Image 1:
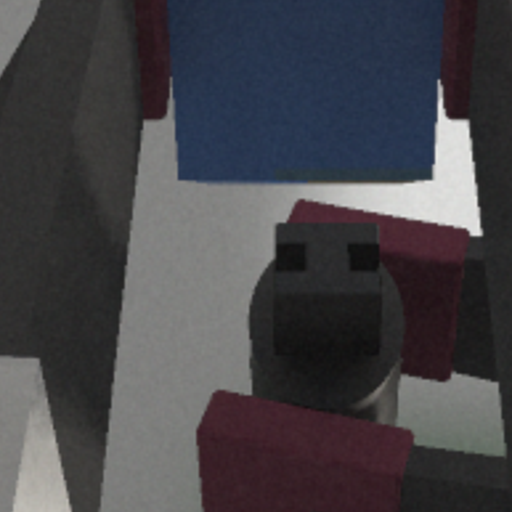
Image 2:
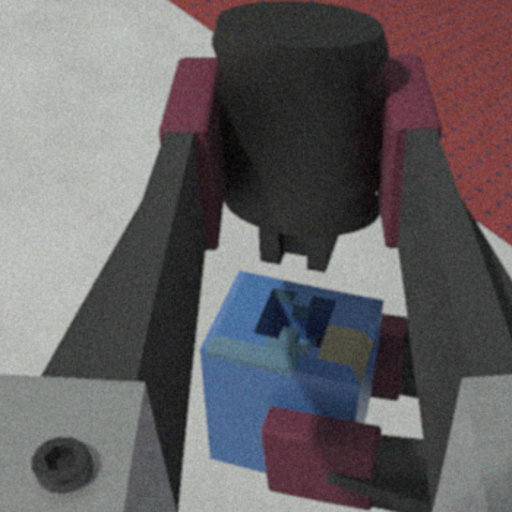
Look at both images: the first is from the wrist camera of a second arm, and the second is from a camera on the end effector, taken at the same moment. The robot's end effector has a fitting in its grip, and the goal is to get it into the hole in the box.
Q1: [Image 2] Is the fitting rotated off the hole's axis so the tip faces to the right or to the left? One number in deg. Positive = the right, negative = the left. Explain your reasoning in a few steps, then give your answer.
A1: Tip at [301, 247]
30 mm back along its center line: [299, 69]
If it were straight, that would be at [308, 71]
The difference has a component of 9.5 px to the left
At about 7.73 px/mm, that's 9.5 / 7.73 = 1.2 mm
Its back end leans asin(1.2 / 30) = 2° that way, so its tip points to the right
Answer: 2
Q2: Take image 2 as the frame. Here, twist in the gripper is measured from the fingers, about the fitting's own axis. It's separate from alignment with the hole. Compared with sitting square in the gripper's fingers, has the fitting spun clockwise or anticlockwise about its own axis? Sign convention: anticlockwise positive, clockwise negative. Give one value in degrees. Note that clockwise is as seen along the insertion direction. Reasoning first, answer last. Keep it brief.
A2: Across its tip, its midline runs from [271, 242] to [332, 252]
Square in the fingers, that would run from [270, 247] to [333, 246]
So it's rolled about 15° clockwise
Answer: -15
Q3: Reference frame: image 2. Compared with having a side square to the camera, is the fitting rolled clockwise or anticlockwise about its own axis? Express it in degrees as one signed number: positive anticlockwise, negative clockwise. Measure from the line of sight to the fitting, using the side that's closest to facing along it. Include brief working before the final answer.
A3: Across its tip, its midline runs from [271, 242] to [332, 252]
Square to the camera, that would run from [270, 247] to [333, 246]
So it's rolled about 15° clockwise
Answer: -15
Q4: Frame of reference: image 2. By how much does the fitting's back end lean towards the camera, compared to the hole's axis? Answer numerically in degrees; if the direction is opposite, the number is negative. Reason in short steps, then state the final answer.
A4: If it were straight, the fitting would be seen about 49° from end-on
It's seen about 49° from end-on
Its back end leans 49 - 49 = 0°
Answer: 0
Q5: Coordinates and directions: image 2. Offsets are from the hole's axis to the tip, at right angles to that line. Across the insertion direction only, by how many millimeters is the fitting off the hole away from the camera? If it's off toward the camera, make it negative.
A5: -2.2 mm
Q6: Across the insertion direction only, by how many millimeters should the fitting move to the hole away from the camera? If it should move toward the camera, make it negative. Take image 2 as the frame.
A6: +2.2 mm
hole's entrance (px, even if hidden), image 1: [306, 102]
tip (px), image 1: [327, 257]
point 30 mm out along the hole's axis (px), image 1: [306, 341]
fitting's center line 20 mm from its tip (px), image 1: [324, 391]
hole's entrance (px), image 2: [295, 316]
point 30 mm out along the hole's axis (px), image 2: [301, 172]
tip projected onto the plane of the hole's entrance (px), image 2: [298, 326]
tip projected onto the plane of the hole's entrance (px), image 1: [329, 108]
